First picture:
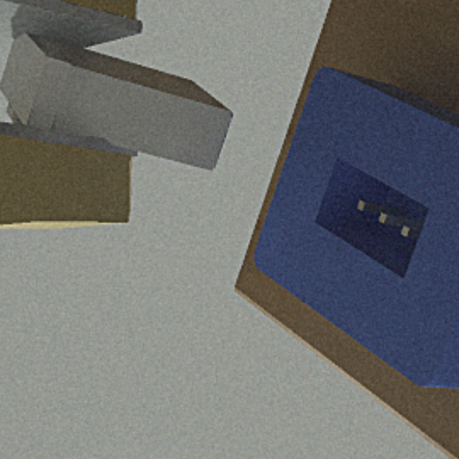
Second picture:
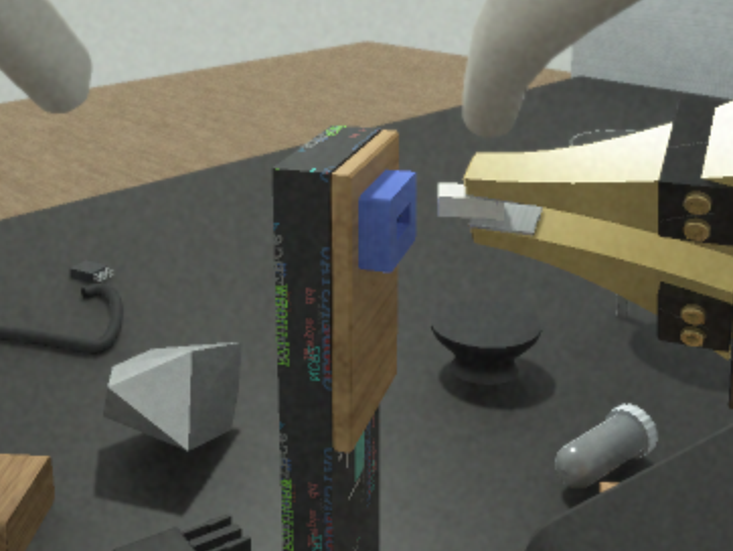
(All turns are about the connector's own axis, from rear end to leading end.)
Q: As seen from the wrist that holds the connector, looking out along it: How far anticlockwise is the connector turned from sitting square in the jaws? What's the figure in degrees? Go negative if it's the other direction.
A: -24
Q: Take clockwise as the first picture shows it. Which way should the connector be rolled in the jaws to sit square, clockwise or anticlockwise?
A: anticlockwise
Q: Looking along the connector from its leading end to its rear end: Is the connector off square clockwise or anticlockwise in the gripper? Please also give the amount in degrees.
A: 24° anticlockwise
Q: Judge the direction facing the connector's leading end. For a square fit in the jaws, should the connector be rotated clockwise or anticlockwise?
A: clockwise
